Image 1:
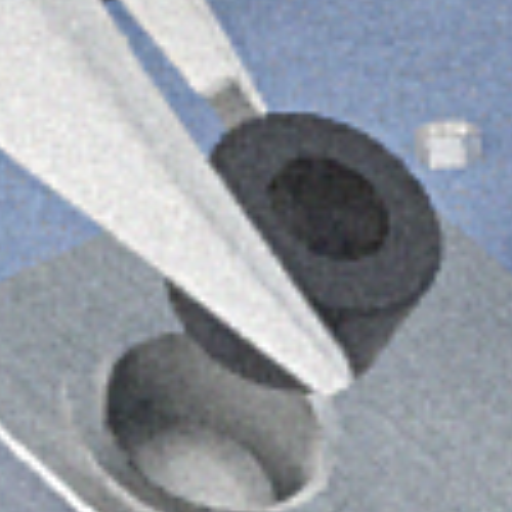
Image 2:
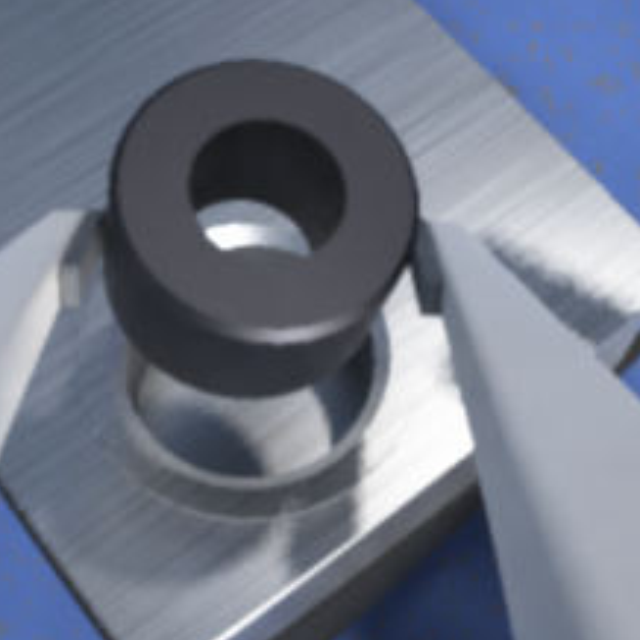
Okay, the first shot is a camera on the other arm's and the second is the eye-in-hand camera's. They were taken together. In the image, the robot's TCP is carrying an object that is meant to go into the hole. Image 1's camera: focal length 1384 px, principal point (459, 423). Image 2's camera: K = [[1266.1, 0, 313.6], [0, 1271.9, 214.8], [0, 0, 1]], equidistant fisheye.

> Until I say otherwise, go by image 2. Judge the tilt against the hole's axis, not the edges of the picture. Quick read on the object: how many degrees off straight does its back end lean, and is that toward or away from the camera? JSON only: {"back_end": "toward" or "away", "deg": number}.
{"back_end": "toward", "deg": 3.2}

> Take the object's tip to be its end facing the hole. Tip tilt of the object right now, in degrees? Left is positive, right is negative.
+8.5°

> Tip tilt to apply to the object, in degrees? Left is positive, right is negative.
-8.5°

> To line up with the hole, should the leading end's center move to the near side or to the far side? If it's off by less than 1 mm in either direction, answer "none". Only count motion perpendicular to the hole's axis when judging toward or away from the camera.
none

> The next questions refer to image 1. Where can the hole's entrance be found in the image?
(221, 409)

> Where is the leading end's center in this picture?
(280, 290)

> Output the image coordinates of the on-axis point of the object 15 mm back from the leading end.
(319, 225)

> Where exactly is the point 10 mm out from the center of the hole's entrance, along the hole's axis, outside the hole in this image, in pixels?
(244, 366)

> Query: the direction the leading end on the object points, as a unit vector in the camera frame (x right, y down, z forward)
[-0.43, 0.48, 0.76]

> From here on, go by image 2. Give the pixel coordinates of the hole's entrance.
(248, 351)

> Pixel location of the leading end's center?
(243, 264)

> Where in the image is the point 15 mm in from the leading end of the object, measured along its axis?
(262, 205)

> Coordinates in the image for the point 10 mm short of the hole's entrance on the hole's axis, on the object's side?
(247, 319)

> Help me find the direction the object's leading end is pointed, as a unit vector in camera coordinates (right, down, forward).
[-0.18, 0.44, 0.88]

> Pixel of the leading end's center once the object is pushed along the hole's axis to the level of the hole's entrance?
(247, 353)

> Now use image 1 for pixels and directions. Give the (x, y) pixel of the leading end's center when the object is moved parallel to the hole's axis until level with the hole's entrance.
(219, 408)
